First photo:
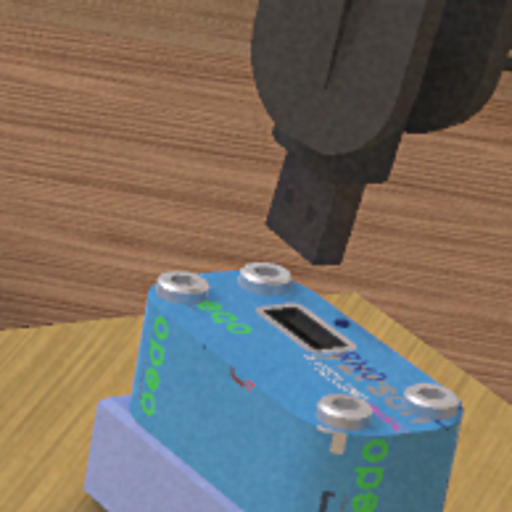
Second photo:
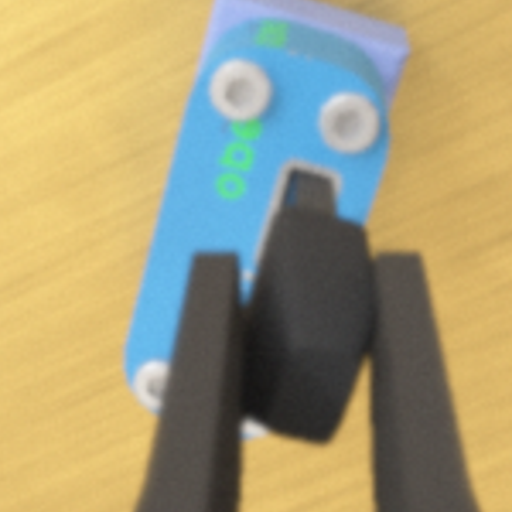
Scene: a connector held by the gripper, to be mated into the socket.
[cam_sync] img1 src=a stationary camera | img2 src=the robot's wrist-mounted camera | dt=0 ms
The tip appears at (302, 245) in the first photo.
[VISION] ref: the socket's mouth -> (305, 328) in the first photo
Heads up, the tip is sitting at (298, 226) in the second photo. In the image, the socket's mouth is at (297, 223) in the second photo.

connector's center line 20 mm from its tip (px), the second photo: (306, 315)

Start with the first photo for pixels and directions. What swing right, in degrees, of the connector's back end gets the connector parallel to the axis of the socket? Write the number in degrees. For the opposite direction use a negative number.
-6.0

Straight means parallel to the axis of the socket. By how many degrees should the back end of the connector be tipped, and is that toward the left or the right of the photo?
6.0°, toward the left.
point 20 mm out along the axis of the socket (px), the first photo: (332, 184)

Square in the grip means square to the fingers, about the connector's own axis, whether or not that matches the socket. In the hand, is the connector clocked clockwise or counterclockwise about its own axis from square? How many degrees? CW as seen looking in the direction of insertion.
clockwise, 16.7°
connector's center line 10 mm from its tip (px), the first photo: (324, 174)
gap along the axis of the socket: 1.02 cm
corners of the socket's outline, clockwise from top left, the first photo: (261, 310), (296, 306), (350, 346), (314, 350)
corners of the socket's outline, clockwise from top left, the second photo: (290, 166), (334, 179), (303, 277), (260, 265)
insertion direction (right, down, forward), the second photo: [0.03, -0.46, 0.89]
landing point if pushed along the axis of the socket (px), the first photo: (288, 318)
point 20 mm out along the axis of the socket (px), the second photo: (290, 290)
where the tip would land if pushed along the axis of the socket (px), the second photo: (301, 195)

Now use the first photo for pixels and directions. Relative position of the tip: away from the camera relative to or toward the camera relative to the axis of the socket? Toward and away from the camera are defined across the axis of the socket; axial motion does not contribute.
away

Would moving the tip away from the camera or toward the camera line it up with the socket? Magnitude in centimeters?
toward, 0.25 cm

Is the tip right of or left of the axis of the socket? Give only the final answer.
left

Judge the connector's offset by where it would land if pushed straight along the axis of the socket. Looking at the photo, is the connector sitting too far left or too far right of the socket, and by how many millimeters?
Too far left, 2.3 mm
